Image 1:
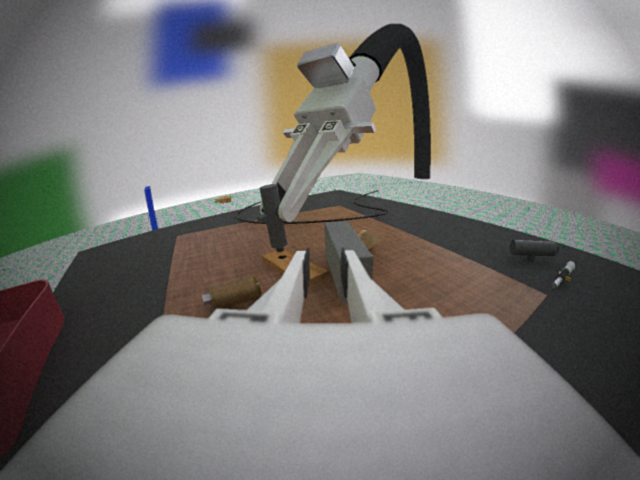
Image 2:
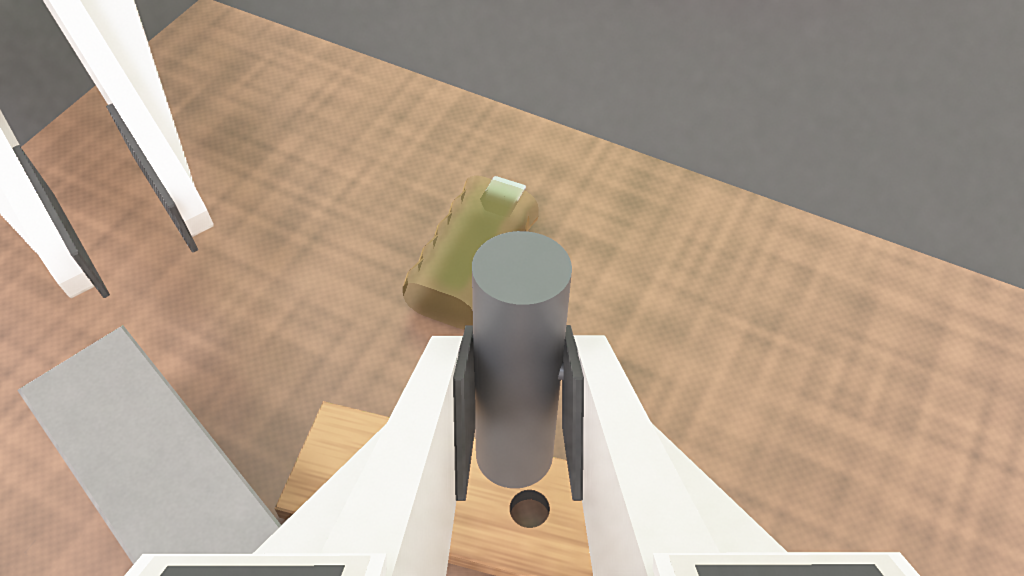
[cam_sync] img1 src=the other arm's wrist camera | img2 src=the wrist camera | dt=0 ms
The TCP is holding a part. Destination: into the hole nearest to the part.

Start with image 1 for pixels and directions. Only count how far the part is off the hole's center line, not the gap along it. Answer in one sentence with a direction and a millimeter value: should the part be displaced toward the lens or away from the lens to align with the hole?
It should be displaced 5 mm away from the lens.

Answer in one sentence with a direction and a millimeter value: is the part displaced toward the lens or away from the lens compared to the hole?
It is displaced 5 mm toward the lens.

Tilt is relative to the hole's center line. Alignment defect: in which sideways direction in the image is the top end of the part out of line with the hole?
Left

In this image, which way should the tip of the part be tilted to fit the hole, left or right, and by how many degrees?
Left, 4 degrees

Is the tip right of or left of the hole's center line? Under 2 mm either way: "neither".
neither

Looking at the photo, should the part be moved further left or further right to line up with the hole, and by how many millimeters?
Further right, 1 mm
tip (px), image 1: (280, 250)
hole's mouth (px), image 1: (282, 257)
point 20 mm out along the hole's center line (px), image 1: (279, 236)
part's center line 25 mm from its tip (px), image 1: (275, 223)
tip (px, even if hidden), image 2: (513, 469)
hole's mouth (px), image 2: (529, 508)
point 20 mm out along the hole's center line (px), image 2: (530, 464)
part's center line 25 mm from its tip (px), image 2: (516, 395)
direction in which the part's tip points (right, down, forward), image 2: [-0.02, 0.66, 0.75]
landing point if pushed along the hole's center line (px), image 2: (514, 488)
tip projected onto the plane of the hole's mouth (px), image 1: (281, 259)
